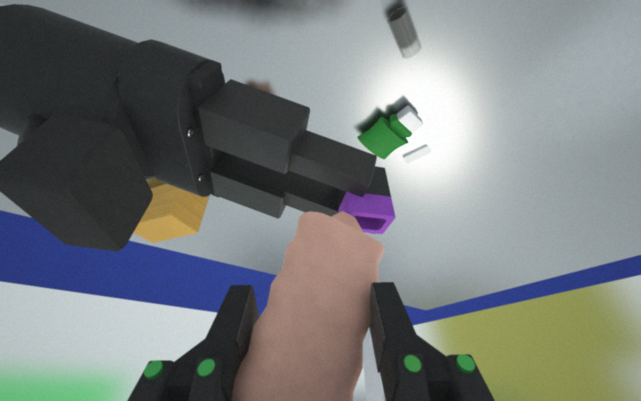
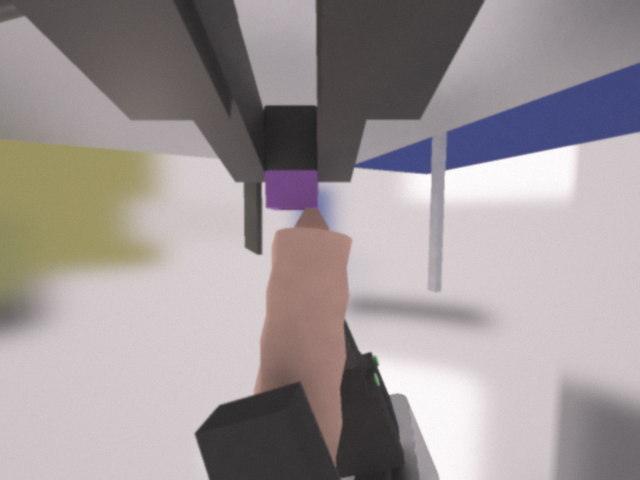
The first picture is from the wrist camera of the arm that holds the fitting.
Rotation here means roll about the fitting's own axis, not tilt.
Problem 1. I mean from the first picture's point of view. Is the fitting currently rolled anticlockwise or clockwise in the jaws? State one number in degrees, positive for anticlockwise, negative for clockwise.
-24
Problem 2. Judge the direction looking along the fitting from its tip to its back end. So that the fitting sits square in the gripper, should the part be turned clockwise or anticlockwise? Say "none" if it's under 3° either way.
Clockwise
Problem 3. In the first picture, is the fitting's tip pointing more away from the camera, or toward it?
Away
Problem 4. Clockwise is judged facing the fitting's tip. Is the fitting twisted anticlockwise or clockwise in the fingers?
Anticlockwise
